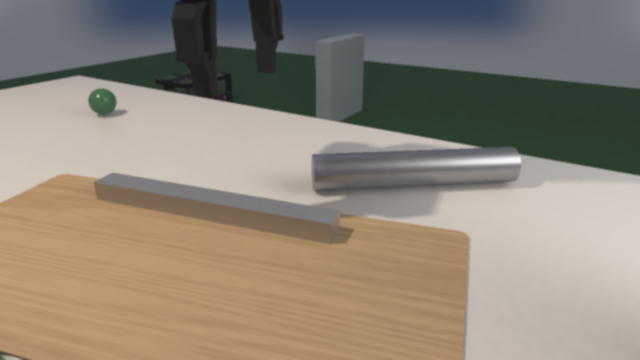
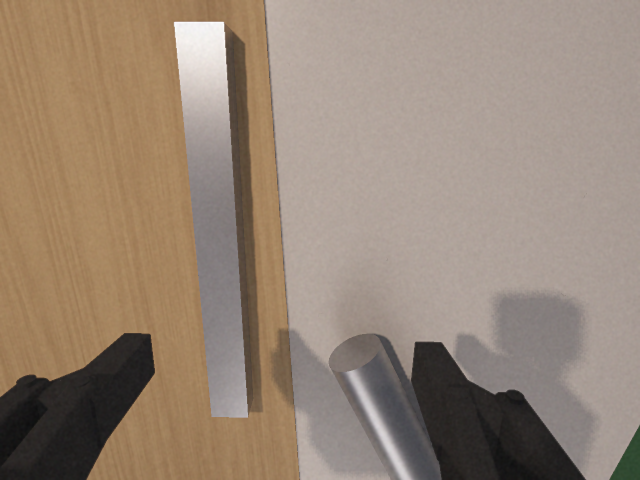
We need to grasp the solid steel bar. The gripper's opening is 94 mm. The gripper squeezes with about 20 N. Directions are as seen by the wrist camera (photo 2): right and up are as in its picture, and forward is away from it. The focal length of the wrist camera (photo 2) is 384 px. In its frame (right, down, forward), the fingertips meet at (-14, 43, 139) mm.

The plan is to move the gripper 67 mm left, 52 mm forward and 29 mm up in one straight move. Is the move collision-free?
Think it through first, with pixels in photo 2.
Path of the gripper's tip: (282, 358) to (157, 266)
Height above the table: 110 mm to 53 mm
Nothing is in the way.
Answer: Yes
